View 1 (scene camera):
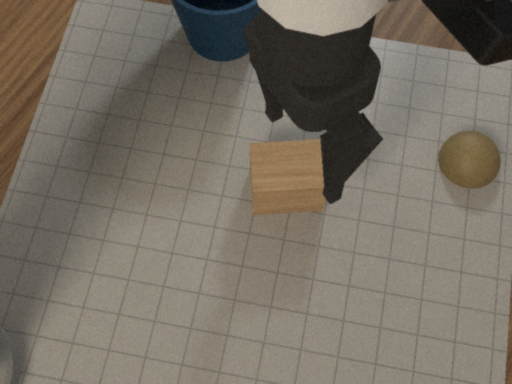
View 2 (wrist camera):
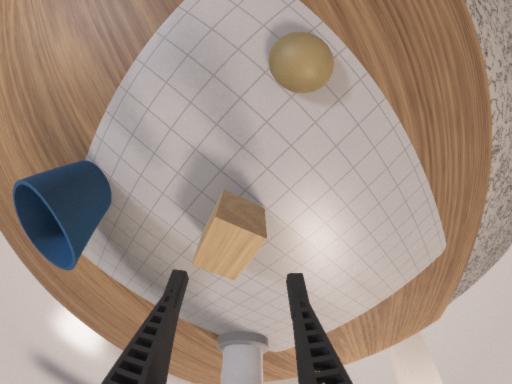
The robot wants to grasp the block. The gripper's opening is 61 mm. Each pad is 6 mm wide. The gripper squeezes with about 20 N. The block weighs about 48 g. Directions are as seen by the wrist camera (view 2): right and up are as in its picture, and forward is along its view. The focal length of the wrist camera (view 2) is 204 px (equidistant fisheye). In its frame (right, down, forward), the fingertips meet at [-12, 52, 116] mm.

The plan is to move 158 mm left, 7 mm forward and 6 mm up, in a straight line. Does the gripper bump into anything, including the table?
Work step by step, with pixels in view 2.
Path of the gripper's tip: [236, 277] to [66, 243]
Height above the table: 67 mm to 57 mm
After 82 mm, a finger hits the cup at [75, 260].
Answer: Yes.
